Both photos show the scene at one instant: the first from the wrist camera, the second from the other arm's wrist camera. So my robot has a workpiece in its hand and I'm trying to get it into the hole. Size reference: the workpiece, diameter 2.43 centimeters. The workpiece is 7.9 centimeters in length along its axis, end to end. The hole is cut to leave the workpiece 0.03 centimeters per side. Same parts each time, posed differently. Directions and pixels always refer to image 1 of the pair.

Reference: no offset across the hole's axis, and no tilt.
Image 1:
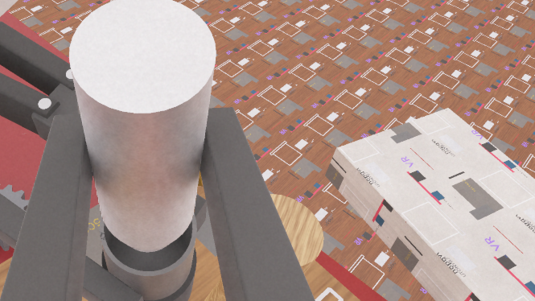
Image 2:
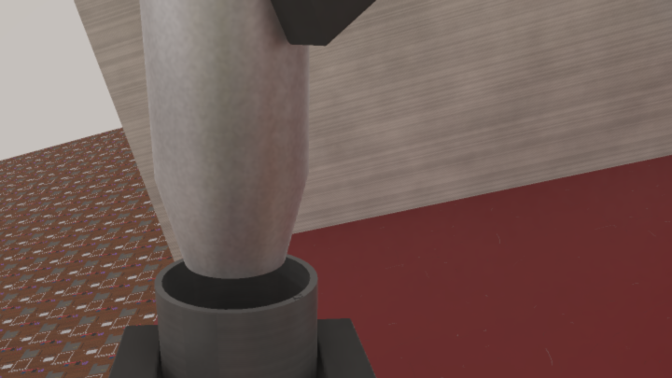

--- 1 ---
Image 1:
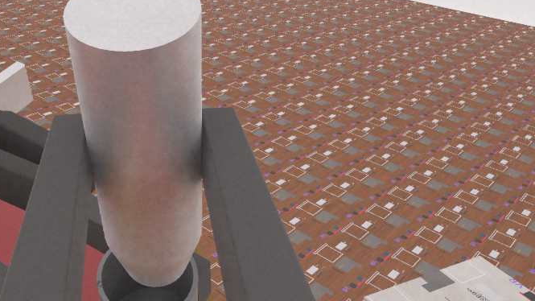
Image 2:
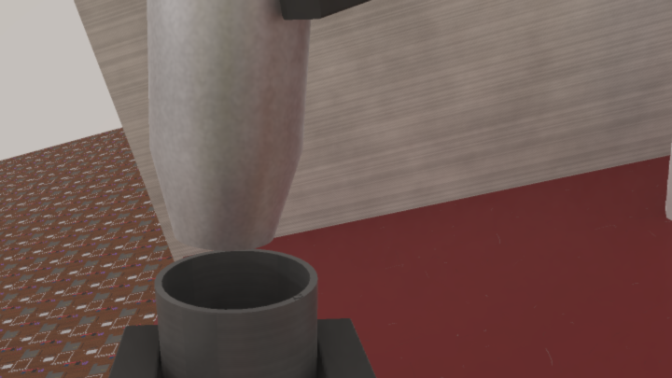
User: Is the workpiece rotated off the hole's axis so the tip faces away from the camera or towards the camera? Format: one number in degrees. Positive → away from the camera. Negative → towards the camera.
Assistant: 4
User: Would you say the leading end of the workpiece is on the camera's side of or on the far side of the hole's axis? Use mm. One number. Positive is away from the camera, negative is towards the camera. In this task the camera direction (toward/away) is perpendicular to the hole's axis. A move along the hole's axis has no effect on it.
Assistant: 0.0
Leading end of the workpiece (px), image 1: (155, 257)
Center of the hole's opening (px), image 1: (147, 274)
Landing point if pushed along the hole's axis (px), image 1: (156, 273)

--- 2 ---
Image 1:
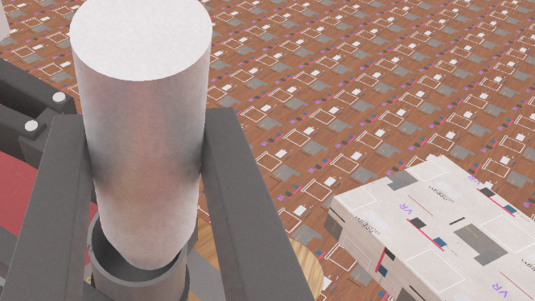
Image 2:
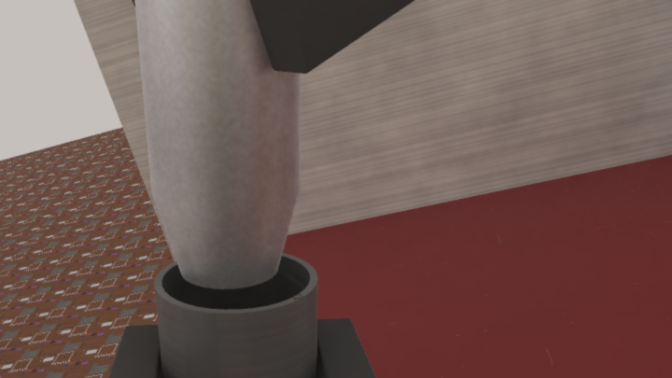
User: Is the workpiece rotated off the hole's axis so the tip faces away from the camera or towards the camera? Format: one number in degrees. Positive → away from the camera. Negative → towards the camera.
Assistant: 0
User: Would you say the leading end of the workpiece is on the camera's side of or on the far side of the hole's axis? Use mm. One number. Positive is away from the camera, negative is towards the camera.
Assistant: -1.1
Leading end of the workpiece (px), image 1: (149, 240)
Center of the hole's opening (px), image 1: (137, 237)
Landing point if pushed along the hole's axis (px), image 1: (149, 240)

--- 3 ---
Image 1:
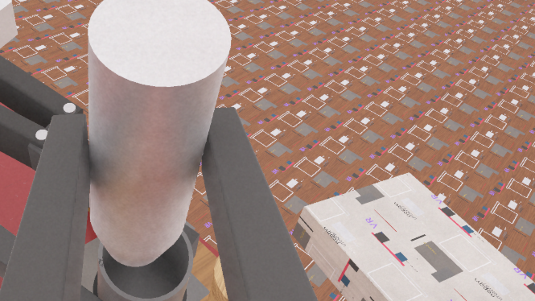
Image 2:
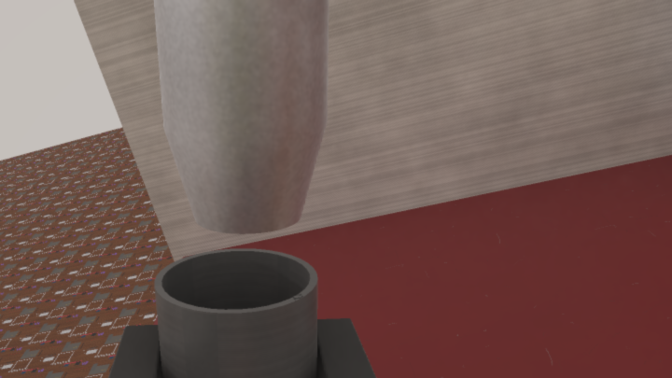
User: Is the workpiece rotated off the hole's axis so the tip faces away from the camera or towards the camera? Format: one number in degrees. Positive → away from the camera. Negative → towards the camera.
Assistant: 0
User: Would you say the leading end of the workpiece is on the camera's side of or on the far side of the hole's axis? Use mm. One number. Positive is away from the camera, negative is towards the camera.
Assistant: -0.7
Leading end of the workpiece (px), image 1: (134, 236)
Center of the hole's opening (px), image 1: (145, 254)
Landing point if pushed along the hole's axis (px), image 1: (132, 254)
